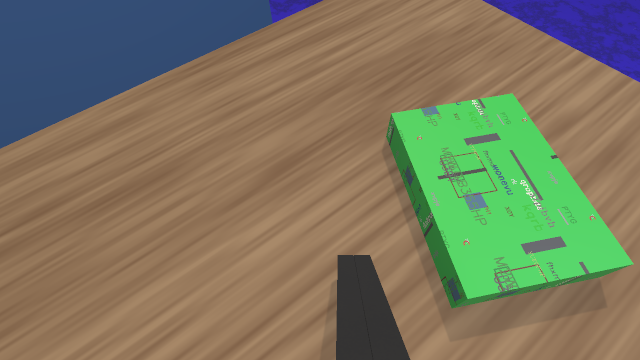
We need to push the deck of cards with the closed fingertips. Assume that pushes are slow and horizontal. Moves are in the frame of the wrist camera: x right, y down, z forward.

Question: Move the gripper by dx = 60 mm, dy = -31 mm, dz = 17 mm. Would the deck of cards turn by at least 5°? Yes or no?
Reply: No

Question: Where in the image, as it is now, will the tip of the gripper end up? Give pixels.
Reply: (471, 197)

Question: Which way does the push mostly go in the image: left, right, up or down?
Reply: right

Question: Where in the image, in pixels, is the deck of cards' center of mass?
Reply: (485, 187)

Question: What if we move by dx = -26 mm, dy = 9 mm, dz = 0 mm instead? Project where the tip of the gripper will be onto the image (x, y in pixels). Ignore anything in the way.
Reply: (296, 288)

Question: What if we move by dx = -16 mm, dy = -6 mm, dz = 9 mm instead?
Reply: (318, 250)
